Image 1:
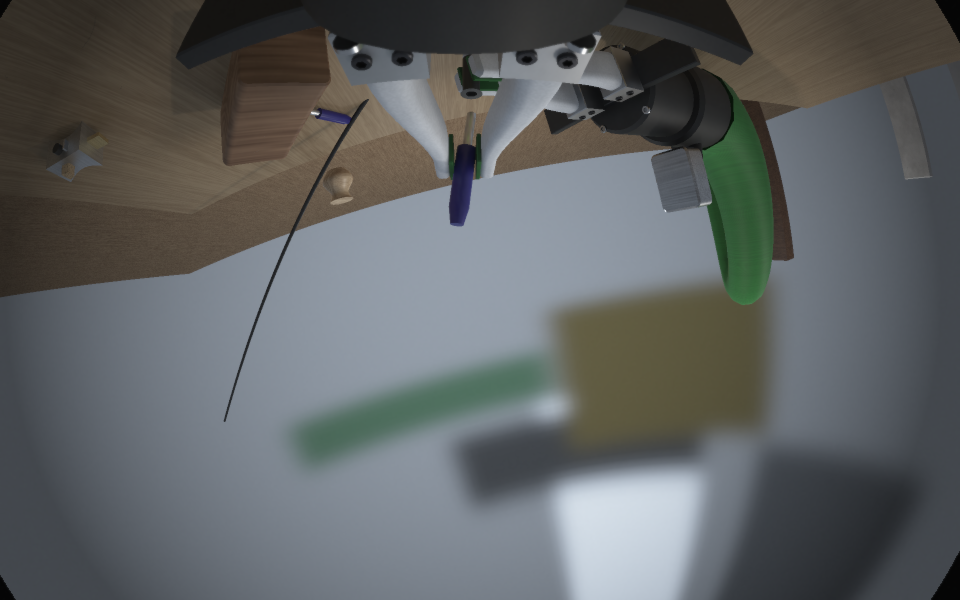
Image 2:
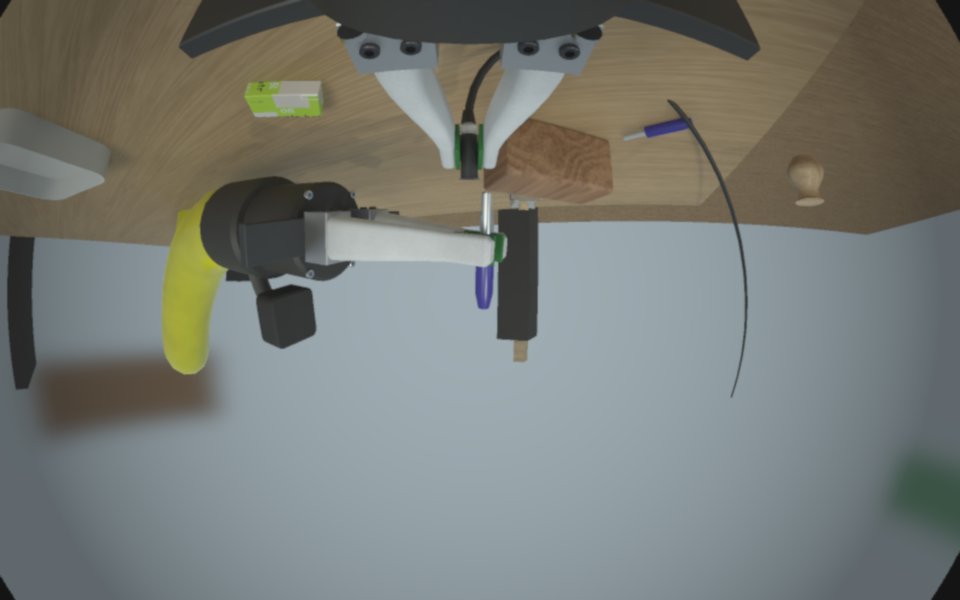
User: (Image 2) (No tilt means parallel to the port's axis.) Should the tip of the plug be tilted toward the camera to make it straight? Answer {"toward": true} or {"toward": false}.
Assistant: {"toward": false}
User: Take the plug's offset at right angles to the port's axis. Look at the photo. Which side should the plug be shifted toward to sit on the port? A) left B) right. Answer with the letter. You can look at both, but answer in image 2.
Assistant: A
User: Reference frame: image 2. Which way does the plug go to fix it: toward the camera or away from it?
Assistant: Away from the camera, 3.1 mm.
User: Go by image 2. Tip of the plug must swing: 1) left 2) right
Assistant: 1
